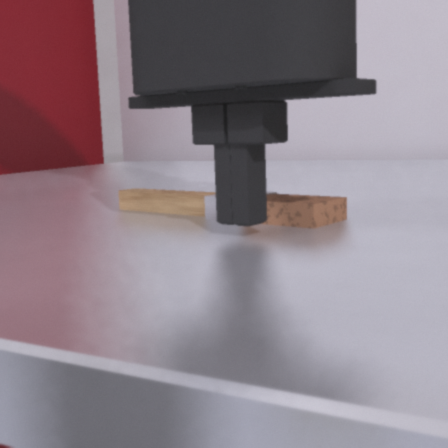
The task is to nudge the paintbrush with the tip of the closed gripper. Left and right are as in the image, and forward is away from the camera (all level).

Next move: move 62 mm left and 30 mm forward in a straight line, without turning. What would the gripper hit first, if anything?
Nothing
